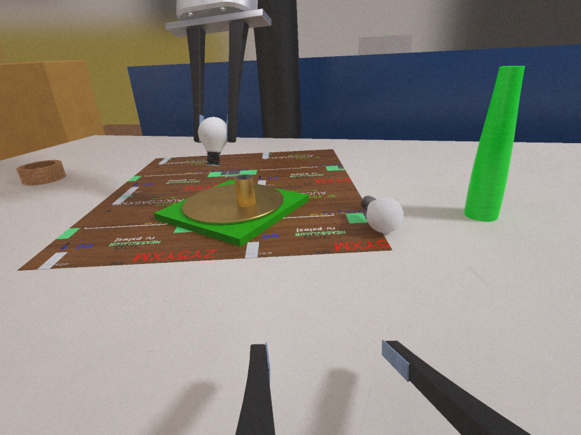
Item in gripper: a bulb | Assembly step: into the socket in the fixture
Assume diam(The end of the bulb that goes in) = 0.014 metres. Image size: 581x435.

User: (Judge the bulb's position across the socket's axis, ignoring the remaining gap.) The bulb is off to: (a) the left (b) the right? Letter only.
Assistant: a
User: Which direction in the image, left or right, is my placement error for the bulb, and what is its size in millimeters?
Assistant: Left, 27.0 mm
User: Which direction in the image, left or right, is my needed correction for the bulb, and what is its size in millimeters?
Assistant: Right, 27.0 mm
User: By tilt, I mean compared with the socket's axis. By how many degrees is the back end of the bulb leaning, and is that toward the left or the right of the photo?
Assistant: 9°, toward the right.
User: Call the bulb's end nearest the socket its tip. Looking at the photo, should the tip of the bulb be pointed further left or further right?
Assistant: It should be pointed further right.
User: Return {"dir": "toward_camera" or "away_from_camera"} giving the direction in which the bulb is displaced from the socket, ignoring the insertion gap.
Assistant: {"dir": "away_from_camera"}
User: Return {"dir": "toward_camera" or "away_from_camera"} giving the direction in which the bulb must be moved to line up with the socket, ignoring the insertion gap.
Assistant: {"dir": "toward_camera"}
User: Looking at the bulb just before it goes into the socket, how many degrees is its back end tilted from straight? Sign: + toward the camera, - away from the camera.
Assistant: -19°
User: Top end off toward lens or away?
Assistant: away
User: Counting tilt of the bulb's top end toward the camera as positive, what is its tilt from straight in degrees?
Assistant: -19°
